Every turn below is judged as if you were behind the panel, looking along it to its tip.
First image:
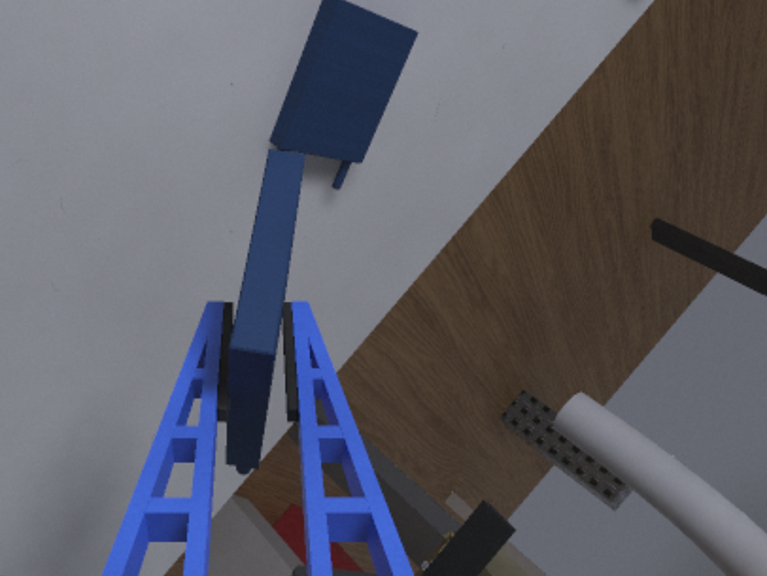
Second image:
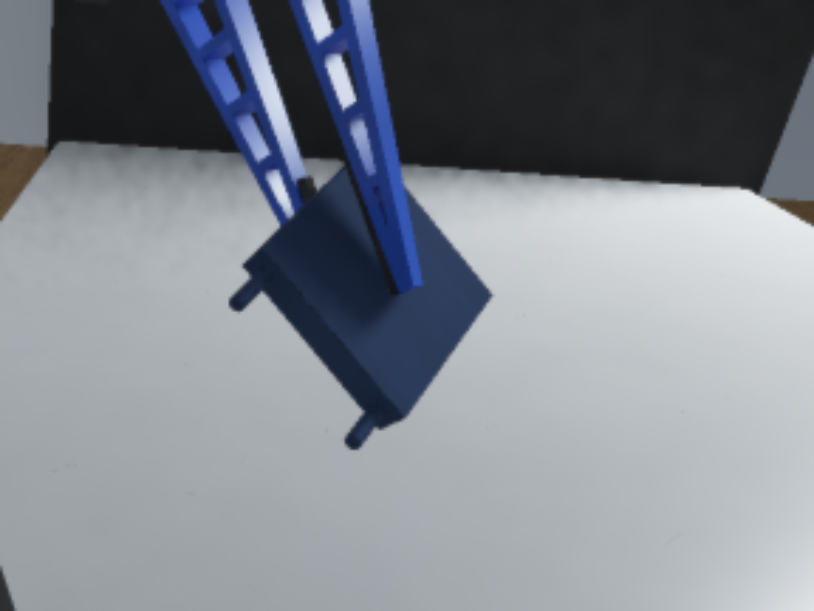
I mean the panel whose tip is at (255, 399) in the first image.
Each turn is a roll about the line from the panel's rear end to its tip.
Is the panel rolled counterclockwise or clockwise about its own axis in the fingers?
clockwise
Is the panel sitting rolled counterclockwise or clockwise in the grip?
clockwise
